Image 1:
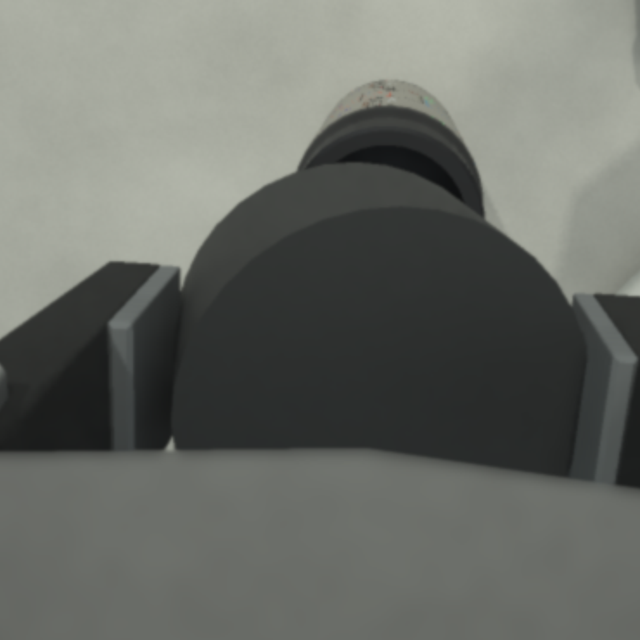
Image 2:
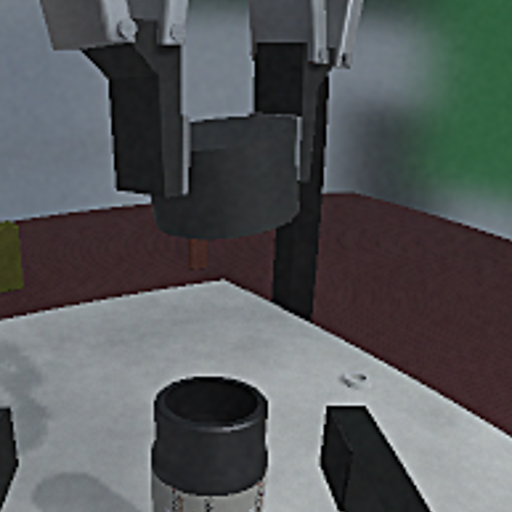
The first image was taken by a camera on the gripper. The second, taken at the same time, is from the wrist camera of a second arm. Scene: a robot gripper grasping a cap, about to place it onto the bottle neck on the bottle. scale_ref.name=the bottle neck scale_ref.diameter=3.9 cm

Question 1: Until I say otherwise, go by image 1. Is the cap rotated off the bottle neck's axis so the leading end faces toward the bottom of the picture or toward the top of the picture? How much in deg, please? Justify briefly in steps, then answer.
Leading end at (348, 331)
20 mm back along its center line: (378, 393)
If it were straight, that would be at (339, 392)
The difference has a component of 2.3 px toward the bottom of the picture
At about 8.52 px/mm, that's 2.3 / 8.52 = 0.3 mm
Its tail end leans asin(0.3 / 20) = 1° that way, so its leading end points toward the top of the picture
Answer: Up, 1 degree
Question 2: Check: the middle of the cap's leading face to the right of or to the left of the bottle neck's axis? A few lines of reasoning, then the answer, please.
Leading end at (348, 331), bottle neck at (386, 226)
Gap along the axis ≈ 63.5 mm
Pushed straight on, it lands at (363, 223)
Its miss has a component of 22.2 px left
Scale that way ≈ 5.11 px/mm
Offset = 22.2 / 5.11 = 4.3 mm
Answer: Left
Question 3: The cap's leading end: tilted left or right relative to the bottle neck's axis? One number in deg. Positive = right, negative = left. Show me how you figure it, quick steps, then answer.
Leading end at (348, 331)
20 mm back along its center line: (378, 393)
If it were straight, that would be at (339, 392)
The difference has a component of 38.8 px right
At about 9.21 px/mm, that's 38.8 / 9.21 = 4.2 mm
Its tail end leans asin(4.2 / 20) = 12° that way, so its leading end points left
Answer: -12
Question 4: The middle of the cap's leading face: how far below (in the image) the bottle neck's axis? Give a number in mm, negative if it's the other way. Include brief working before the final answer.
Leading end at (348, 331), bottle neck at (386, 226)
Gap along the axis ≈ 63.5 mm
Pushed straight on, it lands at (363, 223)
Its miss has a component of 2.9 px toward the top of the picture
Scale that way ≈ 5.0 px/mm
Offset = 2.9 / 5.0 = 0.6 mm
Answer: -0.6
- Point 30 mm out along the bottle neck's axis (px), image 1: (384, 267)
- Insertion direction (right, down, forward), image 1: [0.03, -0.29, 0.96]
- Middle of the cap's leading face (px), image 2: (227, 212)
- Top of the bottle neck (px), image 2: (211, 400)
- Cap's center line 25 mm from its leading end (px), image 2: (216, 134)
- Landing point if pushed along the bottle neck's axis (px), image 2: (220, 396)
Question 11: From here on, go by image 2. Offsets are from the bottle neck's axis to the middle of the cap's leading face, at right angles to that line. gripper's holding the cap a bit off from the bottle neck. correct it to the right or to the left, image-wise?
to the left
